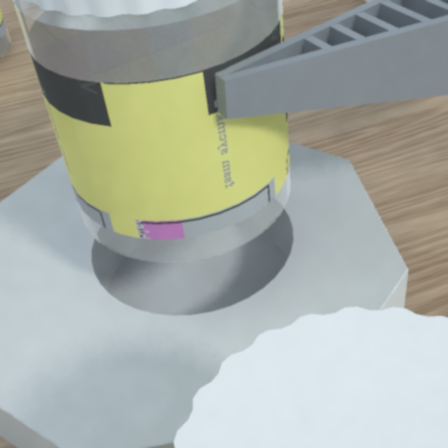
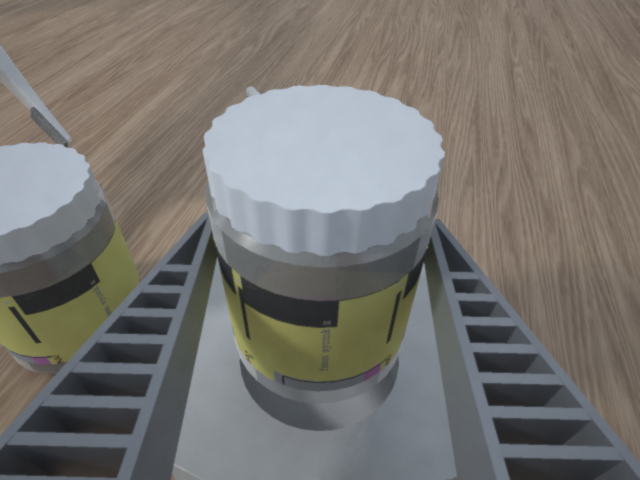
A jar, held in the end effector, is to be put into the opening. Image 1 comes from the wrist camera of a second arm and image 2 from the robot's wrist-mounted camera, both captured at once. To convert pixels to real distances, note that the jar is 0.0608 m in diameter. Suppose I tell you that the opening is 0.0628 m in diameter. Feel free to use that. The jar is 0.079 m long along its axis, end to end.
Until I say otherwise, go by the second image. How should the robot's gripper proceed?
It's lined up and straight, so push it straight in.
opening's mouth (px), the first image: (191, 238)
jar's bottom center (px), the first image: (186, 194)
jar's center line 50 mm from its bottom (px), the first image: (157, 32)
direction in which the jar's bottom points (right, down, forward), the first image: [0.10, 0.72, 0.69]
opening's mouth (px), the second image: (319, 351)
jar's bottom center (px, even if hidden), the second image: (318, 326)
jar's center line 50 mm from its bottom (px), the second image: (321, 225)
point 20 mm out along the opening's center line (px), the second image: (320, 321)
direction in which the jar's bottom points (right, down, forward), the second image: [-0.02, 0.72, 0.69]
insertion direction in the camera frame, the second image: [-0.02, 0.72, 0.69]
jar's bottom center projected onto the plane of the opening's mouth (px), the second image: (318, 352)
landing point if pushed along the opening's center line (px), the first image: (194, 239)

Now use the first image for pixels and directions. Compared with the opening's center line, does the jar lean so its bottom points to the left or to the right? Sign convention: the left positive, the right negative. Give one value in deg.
0
